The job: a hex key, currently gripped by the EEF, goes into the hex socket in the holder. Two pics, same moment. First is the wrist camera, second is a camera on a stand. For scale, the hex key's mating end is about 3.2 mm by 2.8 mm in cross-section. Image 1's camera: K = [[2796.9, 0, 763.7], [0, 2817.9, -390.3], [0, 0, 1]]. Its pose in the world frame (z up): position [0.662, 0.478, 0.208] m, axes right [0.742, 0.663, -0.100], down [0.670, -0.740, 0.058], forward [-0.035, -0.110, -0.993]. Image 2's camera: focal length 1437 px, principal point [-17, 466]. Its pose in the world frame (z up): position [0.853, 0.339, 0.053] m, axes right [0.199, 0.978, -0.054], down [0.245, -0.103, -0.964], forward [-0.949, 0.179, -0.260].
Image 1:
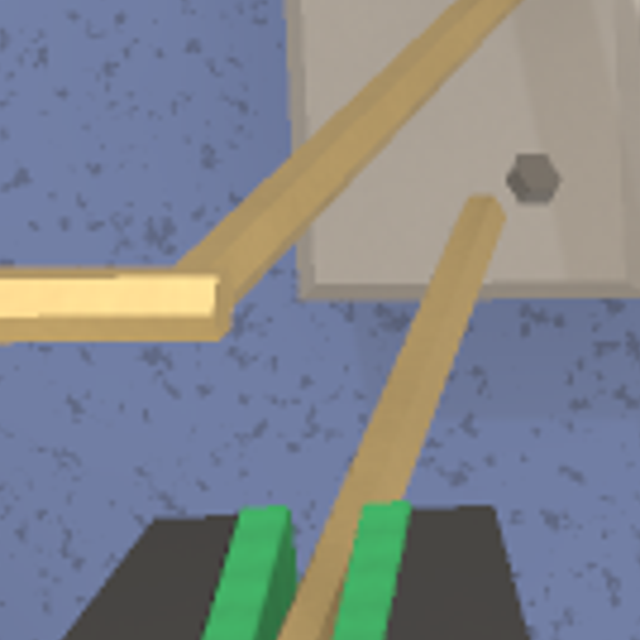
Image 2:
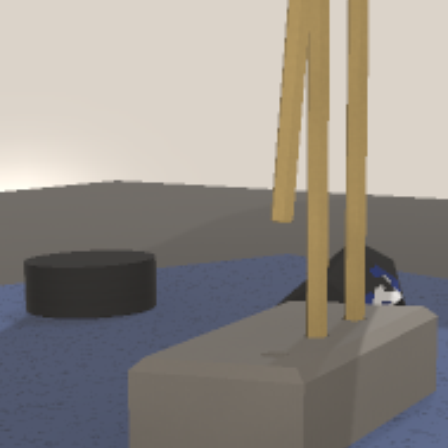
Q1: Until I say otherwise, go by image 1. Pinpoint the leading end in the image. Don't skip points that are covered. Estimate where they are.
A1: [482, 216]
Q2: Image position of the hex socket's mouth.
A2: [533, 179]
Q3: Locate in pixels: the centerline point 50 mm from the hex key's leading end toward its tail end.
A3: [364, 510]
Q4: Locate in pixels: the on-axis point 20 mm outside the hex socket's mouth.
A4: [476, 261]
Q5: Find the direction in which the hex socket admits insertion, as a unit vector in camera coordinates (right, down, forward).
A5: [0.10, -0.06, 0.99]
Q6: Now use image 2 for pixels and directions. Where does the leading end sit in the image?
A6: [281, 221]
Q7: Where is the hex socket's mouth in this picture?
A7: [274, 354]
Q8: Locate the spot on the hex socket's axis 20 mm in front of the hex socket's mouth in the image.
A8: [274, 207]
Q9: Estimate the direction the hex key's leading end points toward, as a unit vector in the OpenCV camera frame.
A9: [-0.02, 0.95, 0.31]
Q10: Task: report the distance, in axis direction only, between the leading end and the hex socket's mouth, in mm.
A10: 18 mm
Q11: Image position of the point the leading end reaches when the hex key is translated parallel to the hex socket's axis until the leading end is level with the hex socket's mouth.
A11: [281, 351]
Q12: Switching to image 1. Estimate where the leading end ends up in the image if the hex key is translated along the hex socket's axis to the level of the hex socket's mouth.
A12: [532, 147]
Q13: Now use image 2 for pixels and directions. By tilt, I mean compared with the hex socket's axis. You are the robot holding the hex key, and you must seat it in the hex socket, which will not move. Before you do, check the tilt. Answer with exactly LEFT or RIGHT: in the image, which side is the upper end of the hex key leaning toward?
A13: RIGHT
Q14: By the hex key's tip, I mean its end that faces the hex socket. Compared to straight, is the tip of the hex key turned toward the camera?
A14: No
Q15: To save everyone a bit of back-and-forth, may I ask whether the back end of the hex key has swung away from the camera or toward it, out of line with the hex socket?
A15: Toward
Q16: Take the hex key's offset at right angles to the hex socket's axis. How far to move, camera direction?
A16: 2 mm toward the camera.
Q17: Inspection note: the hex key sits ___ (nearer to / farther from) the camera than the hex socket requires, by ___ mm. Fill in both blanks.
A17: Farther from, 2 mm
